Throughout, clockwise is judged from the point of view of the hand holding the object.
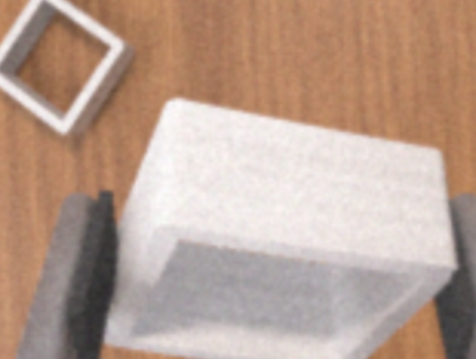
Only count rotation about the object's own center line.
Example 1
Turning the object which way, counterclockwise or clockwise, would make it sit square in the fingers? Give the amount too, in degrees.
18° counterclockwise
